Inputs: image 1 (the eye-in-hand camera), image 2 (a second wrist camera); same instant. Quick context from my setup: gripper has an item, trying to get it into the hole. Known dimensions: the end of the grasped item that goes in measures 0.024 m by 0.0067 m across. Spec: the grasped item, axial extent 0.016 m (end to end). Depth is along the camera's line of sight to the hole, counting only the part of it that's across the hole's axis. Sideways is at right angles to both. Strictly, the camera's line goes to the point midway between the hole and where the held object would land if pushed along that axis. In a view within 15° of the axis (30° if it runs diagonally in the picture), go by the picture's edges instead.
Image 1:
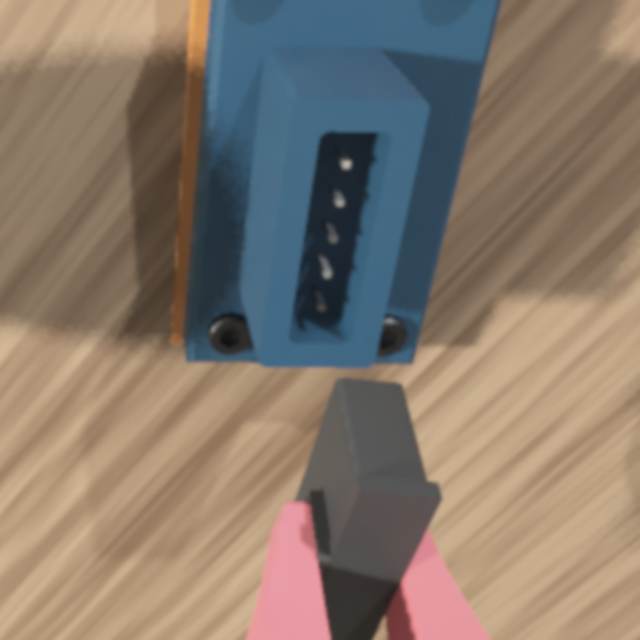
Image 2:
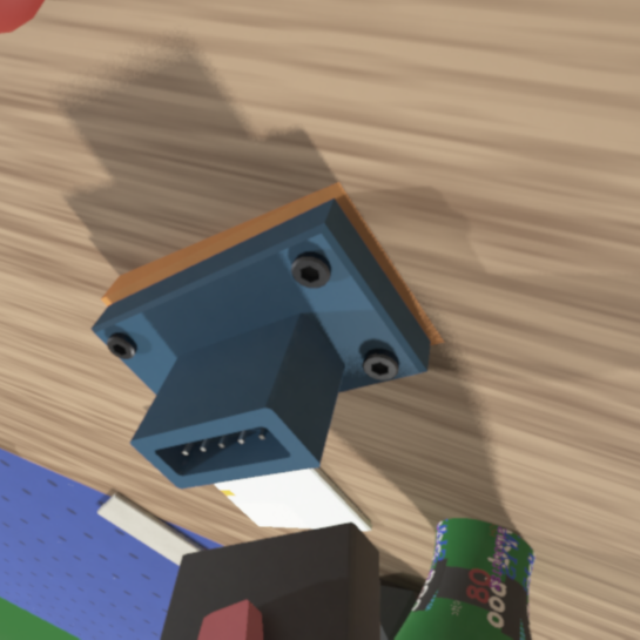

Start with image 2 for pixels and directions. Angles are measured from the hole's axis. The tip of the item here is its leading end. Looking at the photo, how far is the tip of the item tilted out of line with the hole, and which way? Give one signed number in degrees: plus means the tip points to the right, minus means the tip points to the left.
-8°
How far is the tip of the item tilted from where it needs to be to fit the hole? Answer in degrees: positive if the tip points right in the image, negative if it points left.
-8°
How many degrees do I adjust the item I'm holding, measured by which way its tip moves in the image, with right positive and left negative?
8°
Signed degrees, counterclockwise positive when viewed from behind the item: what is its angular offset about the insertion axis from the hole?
-4
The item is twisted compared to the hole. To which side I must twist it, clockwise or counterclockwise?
Counterclockwise
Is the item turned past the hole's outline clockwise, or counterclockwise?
clockwise
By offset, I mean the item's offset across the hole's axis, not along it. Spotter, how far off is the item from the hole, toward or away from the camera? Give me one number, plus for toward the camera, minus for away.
+13 mm
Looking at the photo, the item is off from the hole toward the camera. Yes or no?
Yes
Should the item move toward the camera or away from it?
away
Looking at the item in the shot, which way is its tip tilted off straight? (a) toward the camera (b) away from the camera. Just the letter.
b
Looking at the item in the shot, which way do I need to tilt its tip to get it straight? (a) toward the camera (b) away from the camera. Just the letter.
a
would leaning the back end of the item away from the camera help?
yes
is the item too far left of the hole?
no
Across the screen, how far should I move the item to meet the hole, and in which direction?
12 mm to the left
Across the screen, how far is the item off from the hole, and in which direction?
12 mm to the right
